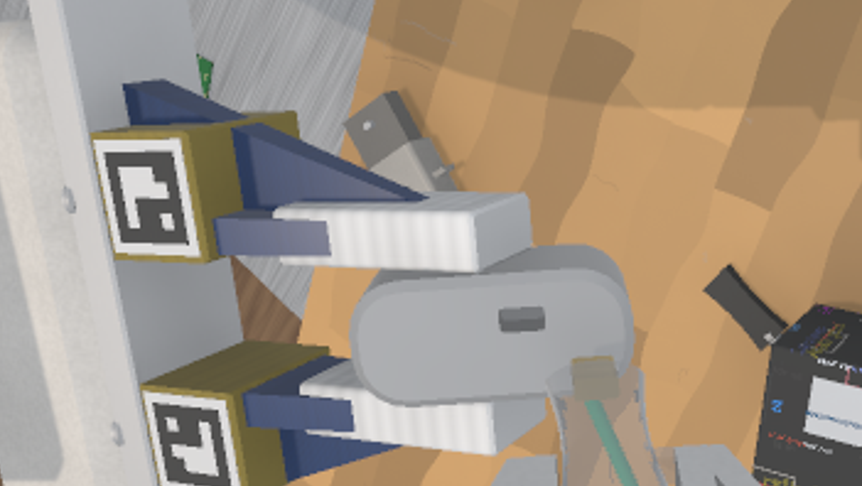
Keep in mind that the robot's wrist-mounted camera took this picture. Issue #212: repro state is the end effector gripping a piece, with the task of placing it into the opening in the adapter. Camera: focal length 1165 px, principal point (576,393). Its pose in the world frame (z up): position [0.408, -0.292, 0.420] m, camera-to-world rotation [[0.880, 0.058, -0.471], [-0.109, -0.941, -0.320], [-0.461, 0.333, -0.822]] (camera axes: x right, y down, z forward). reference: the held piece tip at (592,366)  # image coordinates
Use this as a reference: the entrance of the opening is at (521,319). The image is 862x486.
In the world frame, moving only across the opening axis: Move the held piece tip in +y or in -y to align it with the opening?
+y
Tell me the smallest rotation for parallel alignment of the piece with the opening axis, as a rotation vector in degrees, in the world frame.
[0, -1, 0]
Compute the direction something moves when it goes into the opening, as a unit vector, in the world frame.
[-0.48, 0.00, -0.88]
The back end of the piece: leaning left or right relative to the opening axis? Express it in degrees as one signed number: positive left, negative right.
-1.0
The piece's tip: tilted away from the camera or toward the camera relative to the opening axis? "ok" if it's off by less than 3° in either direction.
ok
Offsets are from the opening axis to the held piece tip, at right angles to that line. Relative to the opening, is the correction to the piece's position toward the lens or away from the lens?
Toward the lens
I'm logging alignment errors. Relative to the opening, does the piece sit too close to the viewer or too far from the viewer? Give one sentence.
It sits too far from the viewer.
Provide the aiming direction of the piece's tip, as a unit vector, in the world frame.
[-0.50, -0.01, -0.87]
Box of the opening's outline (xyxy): [497, 305, 545, 333]
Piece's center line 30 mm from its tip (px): (608,458)
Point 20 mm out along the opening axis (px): (517,370)
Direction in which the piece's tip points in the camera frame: [-0.04, -0.31, 0.95]
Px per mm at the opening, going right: 8.4
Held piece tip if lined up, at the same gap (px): (521,325)
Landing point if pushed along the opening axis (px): (591,360)
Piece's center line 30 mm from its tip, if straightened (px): (603,461)
